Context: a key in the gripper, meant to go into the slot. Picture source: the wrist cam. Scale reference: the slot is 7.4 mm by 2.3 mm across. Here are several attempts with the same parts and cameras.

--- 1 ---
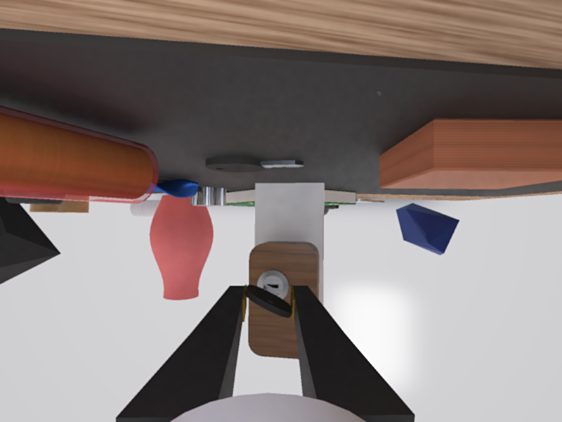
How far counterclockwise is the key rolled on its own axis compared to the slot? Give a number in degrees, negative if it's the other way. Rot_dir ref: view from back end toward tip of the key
-27
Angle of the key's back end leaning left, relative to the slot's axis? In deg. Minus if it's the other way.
-11
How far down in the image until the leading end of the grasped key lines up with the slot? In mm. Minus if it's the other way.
+1.2
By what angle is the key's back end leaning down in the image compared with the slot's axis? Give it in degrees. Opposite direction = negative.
0
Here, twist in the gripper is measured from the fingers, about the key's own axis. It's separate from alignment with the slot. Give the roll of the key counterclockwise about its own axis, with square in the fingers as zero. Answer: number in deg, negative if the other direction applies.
-27
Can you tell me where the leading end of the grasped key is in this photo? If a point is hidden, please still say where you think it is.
[268, 287]
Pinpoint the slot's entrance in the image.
[272, 286]
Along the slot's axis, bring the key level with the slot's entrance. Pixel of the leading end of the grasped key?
[272, 284]

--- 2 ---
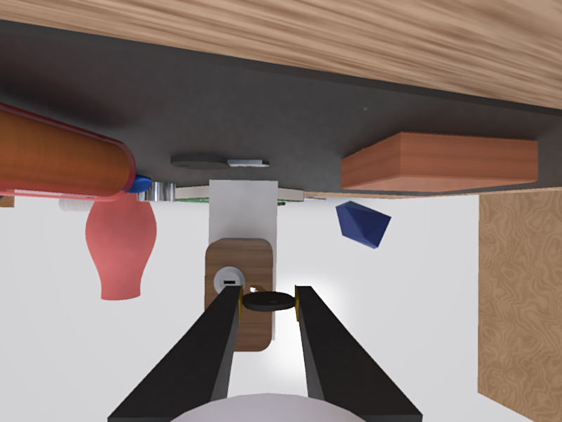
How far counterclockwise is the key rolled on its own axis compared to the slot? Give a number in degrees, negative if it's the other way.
0
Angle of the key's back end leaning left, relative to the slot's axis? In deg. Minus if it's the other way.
-17
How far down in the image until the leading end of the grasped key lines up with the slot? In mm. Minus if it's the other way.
+0.3
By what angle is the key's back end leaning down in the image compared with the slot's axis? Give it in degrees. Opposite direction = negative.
+2
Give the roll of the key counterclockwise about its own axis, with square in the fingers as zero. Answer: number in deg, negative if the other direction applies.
0
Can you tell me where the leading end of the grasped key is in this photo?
[253, 286]
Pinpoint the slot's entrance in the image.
[229, 282]
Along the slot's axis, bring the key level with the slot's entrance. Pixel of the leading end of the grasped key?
[254, 281]

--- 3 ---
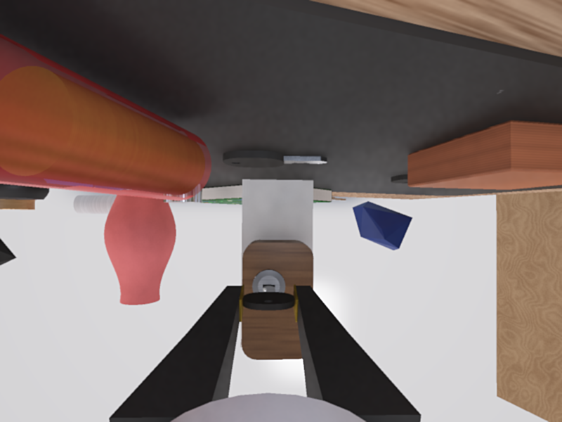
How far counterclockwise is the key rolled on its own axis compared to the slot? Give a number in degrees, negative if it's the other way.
0
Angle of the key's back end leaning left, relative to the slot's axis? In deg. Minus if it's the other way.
0
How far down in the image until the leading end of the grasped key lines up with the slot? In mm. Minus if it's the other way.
0.0
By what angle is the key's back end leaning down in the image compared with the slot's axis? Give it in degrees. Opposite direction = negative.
0
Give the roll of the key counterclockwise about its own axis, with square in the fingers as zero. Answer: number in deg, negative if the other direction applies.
0
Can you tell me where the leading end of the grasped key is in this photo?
[268, 287]
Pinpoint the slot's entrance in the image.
[268, 286]
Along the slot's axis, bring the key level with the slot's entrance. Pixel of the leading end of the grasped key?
[268, 286]
